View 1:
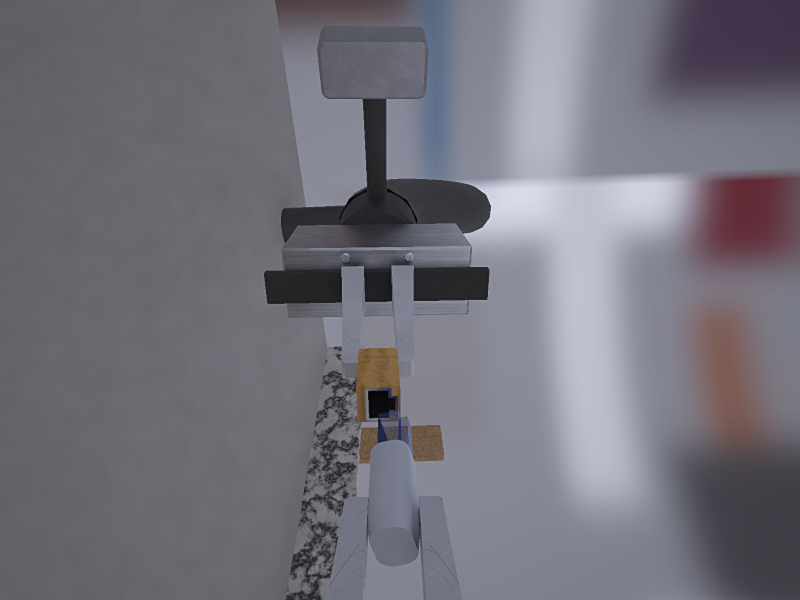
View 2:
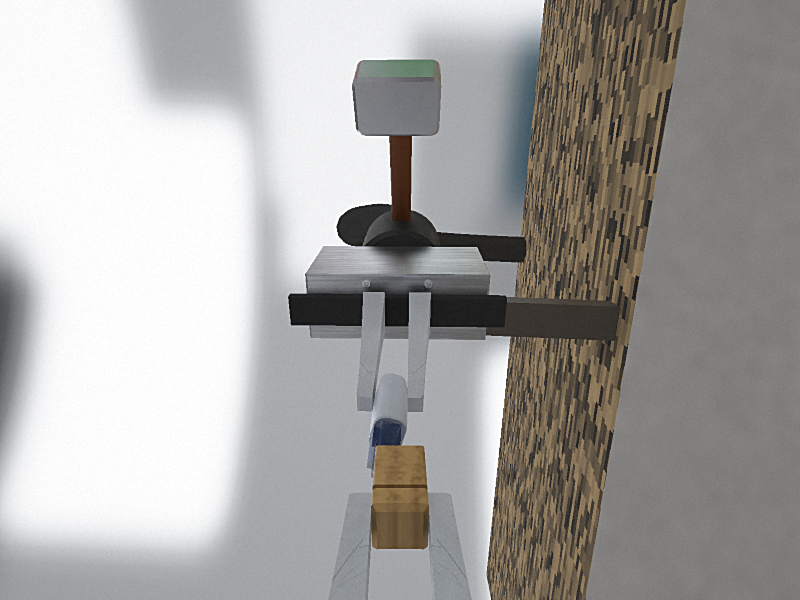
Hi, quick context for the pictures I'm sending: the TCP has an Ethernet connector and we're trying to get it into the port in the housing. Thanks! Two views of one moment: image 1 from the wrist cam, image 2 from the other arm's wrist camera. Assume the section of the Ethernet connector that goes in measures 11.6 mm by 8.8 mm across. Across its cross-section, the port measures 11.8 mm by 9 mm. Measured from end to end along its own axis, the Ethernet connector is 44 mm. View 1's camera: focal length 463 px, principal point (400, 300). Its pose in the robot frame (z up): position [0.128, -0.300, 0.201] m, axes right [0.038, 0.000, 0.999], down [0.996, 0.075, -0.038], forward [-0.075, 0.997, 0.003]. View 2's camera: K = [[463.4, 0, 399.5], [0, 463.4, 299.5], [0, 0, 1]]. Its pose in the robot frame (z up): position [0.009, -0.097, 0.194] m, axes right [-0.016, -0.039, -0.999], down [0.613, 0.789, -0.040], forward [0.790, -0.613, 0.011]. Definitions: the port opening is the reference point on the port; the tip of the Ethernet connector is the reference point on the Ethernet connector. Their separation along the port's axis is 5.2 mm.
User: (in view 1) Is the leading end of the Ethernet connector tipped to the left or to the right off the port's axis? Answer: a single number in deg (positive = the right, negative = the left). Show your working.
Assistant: Leading end at (393, 425)
30 mm back along its center line: (393, 499)
If it were straight, that would be at (396, 502)
The difference has a component of 2.8 px to the left
At about 3.69 px/mm, that's 2.8 / 3.69 = 0.8 mm
Its back end leans asin(0.8 / 30) = 2° that way, so its leading end points to the right
Answer: 2

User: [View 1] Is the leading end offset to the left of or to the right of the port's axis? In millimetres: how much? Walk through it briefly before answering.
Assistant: Leading end at (393, 425), port at (378, 404)
Gap along the axis ≈ 5.2 mm
Pushed straight in, it lands at (392, 414)
Its miss has a component of 13.7 px to the right
Scale that way ≈ 2.97 px/mm
Offset = 13.7 / 2.97 = 4.6 mm
Answer: right, 4.6 mm

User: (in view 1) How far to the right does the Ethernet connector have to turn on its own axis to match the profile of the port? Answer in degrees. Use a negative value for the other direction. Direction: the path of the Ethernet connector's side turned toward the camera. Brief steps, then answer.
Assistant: Across its leading end, its midline runs from (380, 428) to (405, 422)
Matched to the port, that would run from (379, 425) to (406, 424)
So it's rolled about 15° to the left
Answer: 15

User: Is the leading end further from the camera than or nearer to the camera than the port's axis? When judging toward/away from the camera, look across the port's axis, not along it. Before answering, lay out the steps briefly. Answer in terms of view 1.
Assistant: View 1: leading end at (393, 425), port at (378, 404)
View 2: leading end at (385, 466), port at (400, 466)
Let g be the gap along the axis, d the offset away from view 1's camera, and s the offset to the right in view 1
s ≈ 4.6 mm
In view 1 it looks 6.7 mm out along the axis: 0.65 g + 0.76 d - 0.02 s = 6.7
In view 2 it looks 0.0 mm out along the axis: 0.64 g - 0.77 d + 0.01 s = 0.0
Solving: g = 5.3 mm, d = 4.4 mm
Answer: further

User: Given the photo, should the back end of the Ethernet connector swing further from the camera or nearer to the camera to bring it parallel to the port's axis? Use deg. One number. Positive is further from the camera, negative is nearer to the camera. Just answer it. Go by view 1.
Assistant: 2

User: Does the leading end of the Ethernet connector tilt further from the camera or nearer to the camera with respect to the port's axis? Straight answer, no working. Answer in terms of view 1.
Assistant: further
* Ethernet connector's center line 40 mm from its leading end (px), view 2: (390, 394)
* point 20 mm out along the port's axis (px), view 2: (400, 426)
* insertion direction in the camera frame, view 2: [0.00, 0.35, -0.94]
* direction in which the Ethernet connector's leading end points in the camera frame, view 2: [-0.03, 0.38, -0.92]
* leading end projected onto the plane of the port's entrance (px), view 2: (384, 478)

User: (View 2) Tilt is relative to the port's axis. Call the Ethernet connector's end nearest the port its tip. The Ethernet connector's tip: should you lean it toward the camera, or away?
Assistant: toward

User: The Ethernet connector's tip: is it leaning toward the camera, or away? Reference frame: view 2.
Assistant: away
